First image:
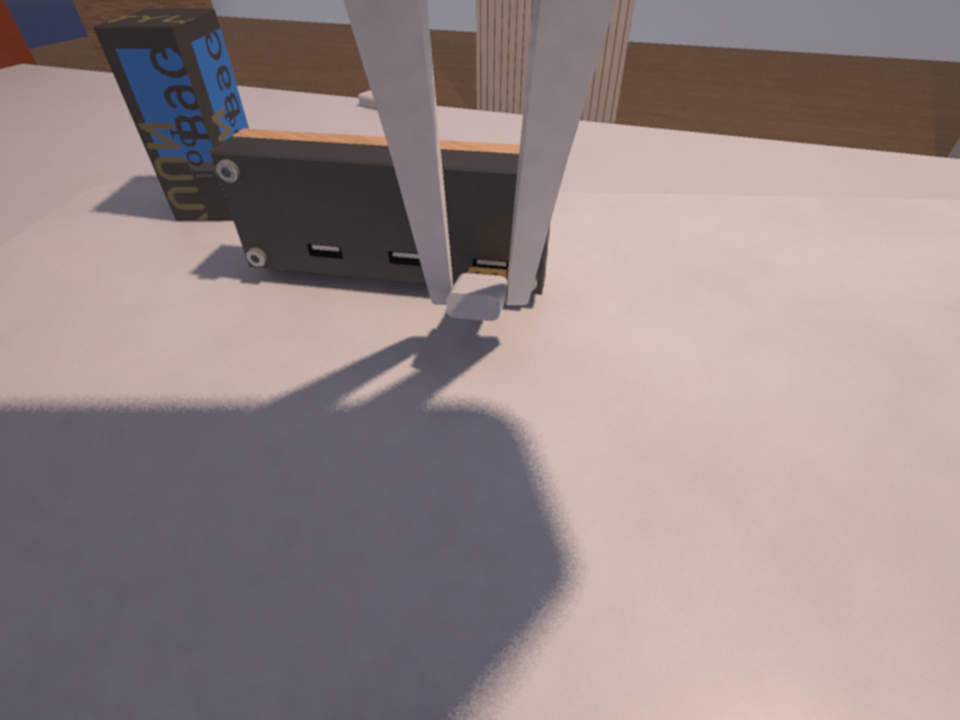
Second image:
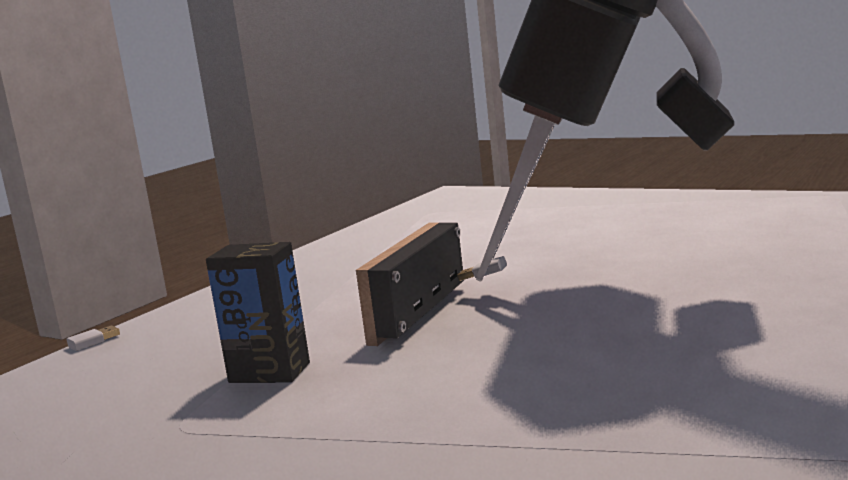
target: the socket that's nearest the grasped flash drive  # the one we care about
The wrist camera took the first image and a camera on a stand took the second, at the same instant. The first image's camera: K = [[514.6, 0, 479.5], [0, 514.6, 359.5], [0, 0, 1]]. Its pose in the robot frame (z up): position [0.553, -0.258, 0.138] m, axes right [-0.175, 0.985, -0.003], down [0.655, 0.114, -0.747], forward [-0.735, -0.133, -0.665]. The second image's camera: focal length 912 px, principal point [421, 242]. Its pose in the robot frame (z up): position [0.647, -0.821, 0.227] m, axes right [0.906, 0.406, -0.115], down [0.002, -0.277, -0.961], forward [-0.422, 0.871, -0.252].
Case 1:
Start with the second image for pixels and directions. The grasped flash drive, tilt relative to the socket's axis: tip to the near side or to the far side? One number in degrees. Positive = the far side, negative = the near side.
4
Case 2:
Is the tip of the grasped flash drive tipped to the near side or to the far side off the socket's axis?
far side
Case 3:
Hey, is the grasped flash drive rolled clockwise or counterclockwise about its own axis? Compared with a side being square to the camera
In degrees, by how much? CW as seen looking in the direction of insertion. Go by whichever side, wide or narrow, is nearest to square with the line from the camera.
11° counterclockwise
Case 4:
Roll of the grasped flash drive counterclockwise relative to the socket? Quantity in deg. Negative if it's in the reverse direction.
0
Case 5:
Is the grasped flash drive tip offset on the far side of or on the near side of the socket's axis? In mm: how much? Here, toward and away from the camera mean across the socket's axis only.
0 mm
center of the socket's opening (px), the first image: [491, 266]
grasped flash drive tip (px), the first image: [488, 275]
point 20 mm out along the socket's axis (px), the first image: [480, 300]
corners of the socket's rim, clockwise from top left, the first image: [472, 258], [510, 261], [509, 274], [472, 271]
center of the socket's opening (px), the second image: [453, 275]
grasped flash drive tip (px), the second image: [461, 275]
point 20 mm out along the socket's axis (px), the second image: [481, 275]
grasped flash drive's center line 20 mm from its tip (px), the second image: [487, 267]
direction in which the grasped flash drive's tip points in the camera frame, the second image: [-0.85, 0.27, 0.45]
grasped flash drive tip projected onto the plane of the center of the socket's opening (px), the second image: [453, 275]
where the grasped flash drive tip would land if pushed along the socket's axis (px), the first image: [490, 266]
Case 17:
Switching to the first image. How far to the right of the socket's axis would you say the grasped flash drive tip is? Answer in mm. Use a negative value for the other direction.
0
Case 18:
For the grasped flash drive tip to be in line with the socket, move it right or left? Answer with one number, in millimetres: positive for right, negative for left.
0
